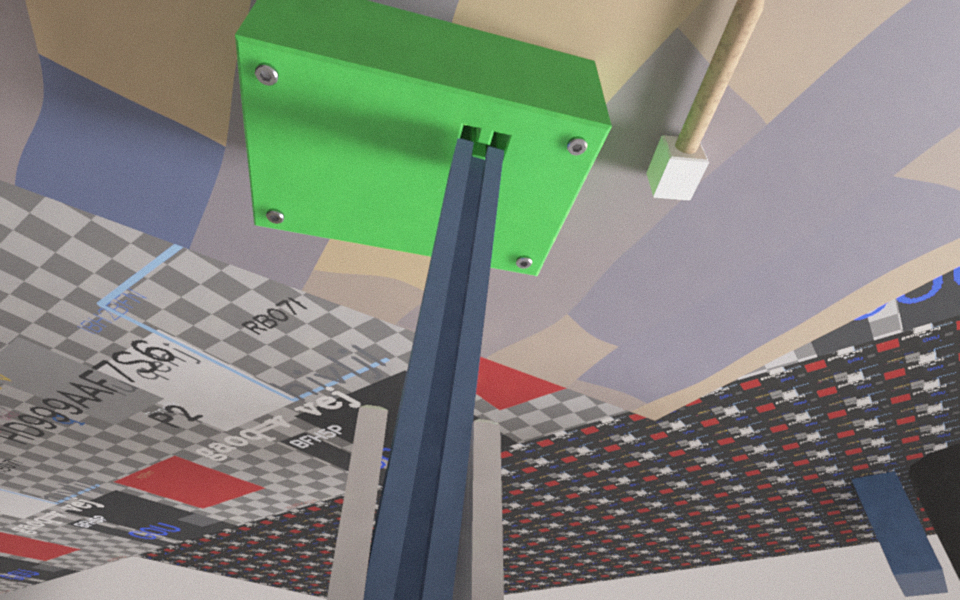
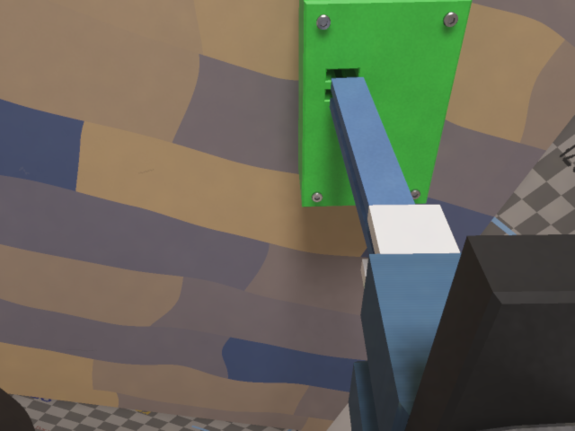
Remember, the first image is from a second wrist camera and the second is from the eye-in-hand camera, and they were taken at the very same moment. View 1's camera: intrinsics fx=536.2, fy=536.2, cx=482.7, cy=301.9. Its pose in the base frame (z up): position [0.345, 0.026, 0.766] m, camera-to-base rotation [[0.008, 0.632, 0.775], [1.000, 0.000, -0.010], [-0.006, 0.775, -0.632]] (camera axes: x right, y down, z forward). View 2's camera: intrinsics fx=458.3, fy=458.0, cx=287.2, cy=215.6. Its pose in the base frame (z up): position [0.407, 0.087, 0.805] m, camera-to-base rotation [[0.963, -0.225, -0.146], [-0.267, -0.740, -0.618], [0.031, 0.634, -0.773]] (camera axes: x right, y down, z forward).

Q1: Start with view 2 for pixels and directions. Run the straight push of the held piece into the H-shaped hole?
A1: No. Swing the held piece's rear end 5° toward the viewer, pivoting on its leading end. Move the held piece 0.6 mm to the left and 1.2 mm toward the viewer. Then slide it straight in.
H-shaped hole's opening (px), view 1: (480,150)
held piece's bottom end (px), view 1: (475,163)
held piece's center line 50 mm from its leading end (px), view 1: (440,371)
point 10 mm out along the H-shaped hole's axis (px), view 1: (480,180)
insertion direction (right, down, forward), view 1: [0.01, -0.77, 0.63]
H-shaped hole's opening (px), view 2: (341,85)
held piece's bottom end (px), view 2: (346,92)
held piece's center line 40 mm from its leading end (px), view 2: (373,174)
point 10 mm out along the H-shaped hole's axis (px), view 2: (346,99)
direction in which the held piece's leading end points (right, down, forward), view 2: [-0.07, -0.69, 0.72]
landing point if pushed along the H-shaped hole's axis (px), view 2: (344,87)
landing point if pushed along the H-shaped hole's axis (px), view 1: (475,153)

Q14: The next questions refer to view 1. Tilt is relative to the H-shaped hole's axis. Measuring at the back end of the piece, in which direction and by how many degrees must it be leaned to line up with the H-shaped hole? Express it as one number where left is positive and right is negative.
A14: -5°
